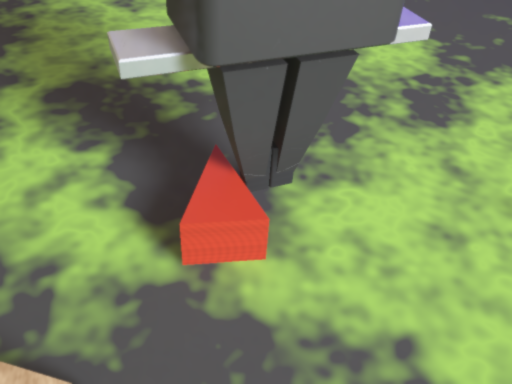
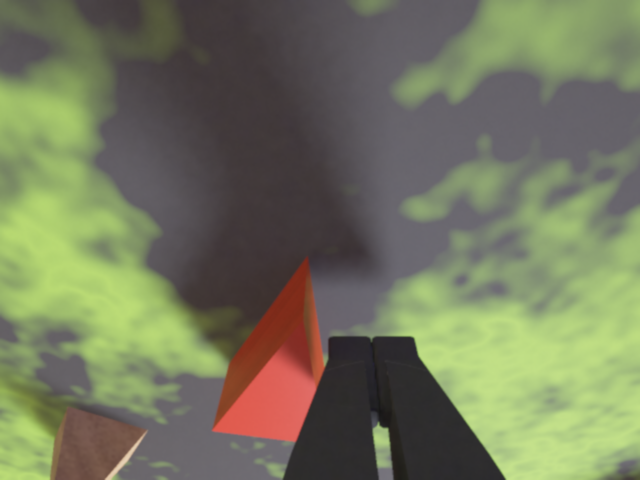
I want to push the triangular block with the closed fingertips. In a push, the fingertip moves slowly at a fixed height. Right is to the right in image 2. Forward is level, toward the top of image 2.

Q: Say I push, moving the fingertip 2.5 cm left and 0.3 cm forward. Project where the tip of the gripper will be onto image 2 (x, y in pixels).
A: (270, 336)

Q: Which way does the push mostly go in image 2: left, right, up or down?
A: left

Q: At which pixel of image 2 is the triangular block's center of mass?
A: (283, 369)

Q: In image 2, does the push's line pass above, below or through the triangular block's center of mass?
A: Above it

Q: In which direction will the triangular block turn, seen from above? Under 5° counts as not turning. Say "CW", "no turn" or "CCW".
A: CCW

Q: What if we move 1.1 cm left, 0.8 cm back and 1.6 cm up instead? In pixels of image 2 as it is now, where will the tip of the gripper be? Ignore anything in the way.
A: (326, 424)

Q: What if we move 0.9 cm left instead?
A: (333, 344)

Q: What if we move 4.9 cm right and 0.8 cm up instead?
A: (586, 374)
